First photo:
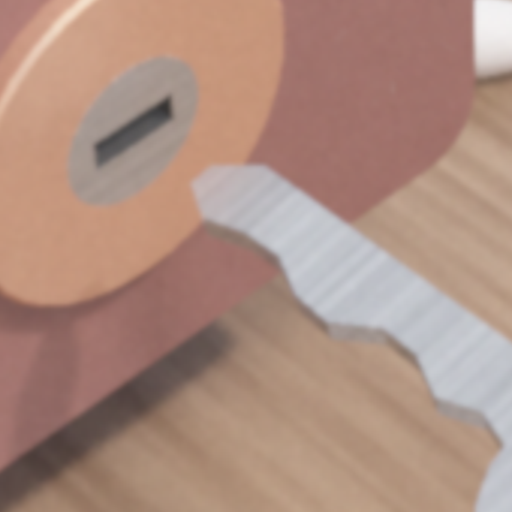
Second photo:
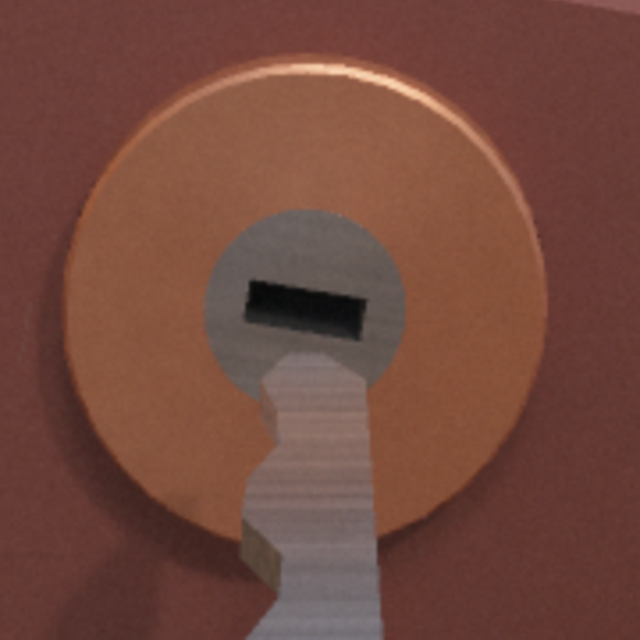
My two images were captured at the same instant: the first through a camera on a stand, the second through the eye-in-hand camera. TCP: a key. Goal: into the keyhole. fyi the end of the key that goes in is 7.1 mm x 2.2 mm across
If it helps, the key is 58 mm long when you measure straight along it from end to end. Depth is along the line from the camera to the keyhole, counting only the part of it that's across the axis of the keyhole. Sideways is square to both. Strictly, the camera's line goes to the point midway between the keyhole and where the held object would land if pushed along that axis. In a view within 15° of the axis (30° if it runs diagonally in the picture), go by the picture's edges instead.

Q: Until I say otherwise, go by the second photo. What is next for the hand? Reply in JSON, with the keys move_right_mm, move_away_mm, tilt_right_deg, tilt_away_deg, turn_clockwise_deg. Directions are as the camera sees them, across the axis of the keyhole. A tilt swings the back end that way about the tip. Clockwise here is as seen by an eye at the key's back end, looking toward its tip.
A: {"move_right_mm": -0.1, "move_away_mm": 0.0, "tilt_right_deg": -1, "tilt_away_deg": 0, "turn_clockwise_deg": 9}
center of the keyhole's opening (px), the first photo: (133, 131)
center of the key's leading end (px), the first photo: (203, 183)
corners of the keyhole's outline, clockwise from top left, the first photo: (93, 144), (170, 93), (173, 119), (95, 170)
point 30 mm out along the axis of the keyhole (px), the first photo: (415, 348)
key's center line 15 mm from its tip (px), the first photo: (348, 289)
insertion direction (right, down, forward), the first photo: [-0.64, -0.50, 0.58]
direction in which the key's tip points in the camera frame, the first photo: [-0.66, -0.49, 0.57]
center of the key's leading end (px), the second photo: (305, 371)
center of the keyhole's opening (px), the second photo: (305, 310)
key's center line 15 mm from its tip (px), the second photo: (306, 519)
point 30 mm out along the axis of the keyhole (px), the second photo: (293, 605)
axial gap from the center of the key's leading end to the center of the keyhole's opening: 7.7 mm
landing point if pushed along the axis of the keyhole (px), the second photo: (307, 310)
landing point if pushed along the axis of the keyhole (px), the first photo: (134, 130)
